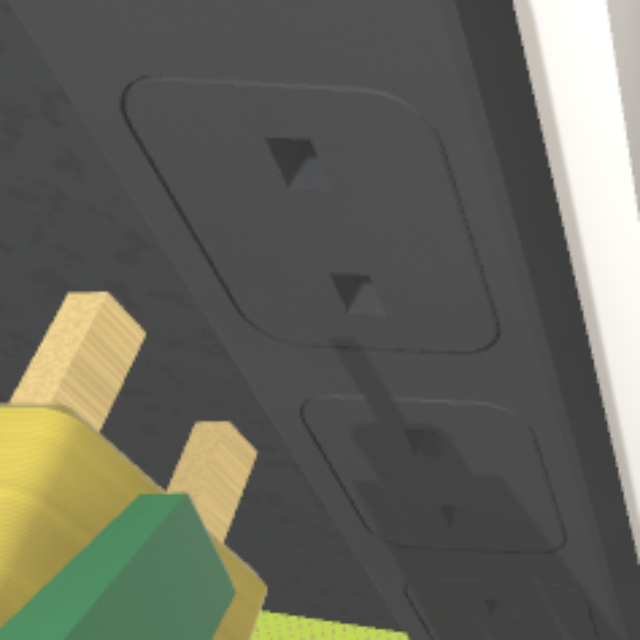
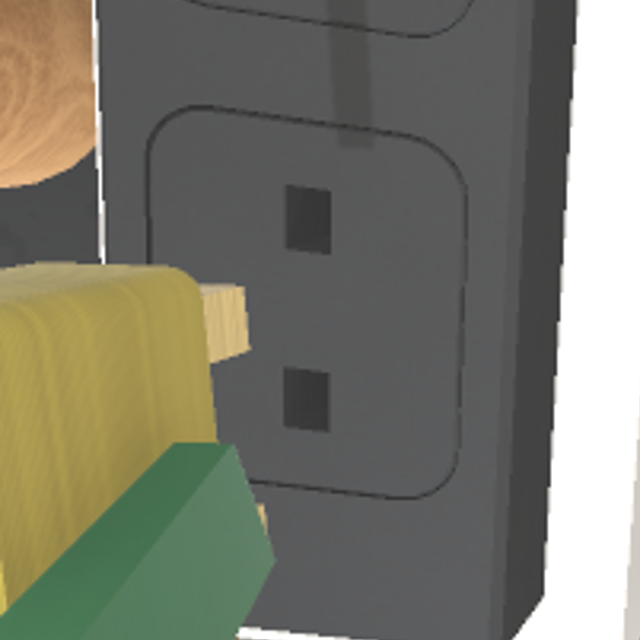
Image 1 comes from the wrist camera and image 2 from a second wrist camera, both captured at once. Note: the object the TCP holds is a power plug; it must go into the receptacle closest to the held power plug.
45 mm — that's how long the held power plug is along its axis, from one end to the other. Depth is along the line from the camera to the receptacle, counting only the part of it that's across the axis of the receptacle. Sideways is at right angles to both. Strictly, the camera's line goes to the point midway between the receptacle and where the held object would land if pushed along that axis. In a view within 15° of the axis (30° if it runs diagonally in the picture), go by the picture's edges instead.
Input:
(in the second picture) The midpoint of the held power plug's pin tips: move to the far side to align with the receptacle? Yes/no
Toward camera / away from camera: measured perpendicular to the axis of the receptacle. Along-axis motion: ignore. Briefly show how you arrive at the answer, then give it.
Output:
The second picture: tip at (238, 426), receptacle at (307, 311)
The first picture: tip at (173, 377), receptacle at (330, 233)
Let g be the gap along the axis, d the offset away from the second picture's camera, and s the offset downward in the second picture
s ≈ 7.7 mm
In the second picture it looks 10.6 mm out along the axis: 0.47 g + 0.88 d - 0.04 s = 10.6
In the first picture it looks 21.2 mm out along the axis: 0.75 g - 0.6 d - 0.27 s = 21.2
Solving: g = 28.7 mm, d = -2.9 mm
Answer: Yes

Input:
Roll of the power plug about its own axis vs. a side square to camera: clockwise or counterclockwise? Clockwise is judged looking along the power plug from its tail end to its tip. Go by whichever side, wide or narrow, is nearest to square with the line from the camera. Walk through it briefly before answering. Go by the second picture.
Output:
Across its tip, its midline runs from (224, 284) to (252, 561)
Square to the camera, that would run from (160, 297) to (313, 550)
So it's rolled about 26° clockwise
Answer: Clockwise

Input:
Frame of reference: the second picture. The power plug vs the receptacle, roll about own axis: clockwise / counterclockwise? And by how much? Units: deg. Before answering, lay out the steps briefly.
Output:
Across its tip, its midline runs from (224, 284) to (252, 561)
Matched to the receptacle, that would run from (241, 286) to (236, 560)
So it's rolled about 6° counterclockwise
Answer: Counterclockwise, 6 degrees

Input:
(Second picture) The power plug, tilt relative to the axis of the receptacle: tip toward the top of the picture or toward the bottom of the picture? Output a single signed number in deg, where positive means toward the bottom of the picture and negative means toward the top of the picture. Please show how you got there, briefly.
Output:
Tip at (238, 426)
30 mm back along its center line: (28, 521)
If it were straight, that would be at (32, 538)
The difference has a component of 17.7 px toward the top of the picture
At about 13.64 px/mm, that's 17.7 / 13.64 = 1.3 mm
Its tail end leans asin(1.3 / 30) = 2° that way, so its tip points toward the bottom of the picture
Answer: 2
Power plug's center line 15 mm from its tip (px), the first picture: (121, 494)
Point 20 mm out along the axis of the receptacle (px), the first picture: (278, 351)
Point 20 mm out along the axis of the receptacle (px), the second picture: (215, 350)
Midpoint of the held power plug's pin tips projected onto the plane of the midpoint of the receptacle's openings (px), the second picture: (364, 358)
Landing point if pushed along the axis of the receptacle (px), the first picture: (262, 201)
